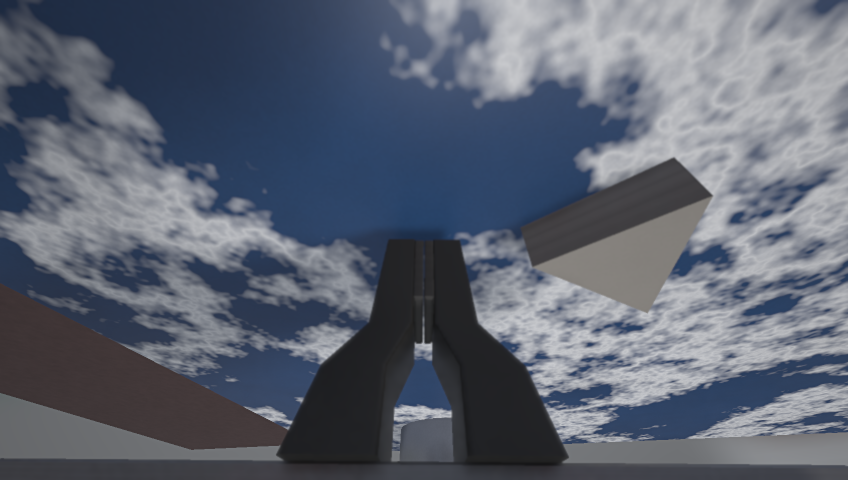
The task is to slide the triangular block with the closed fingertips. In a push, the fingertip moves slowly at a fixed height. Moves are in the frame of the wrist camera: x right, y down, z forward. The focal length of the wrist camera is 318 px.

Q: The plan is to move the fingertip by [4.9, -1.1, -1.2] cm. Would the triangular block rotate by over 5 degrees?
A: Yes.

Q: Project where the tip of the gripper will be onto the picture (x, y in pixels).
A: [628, 225]
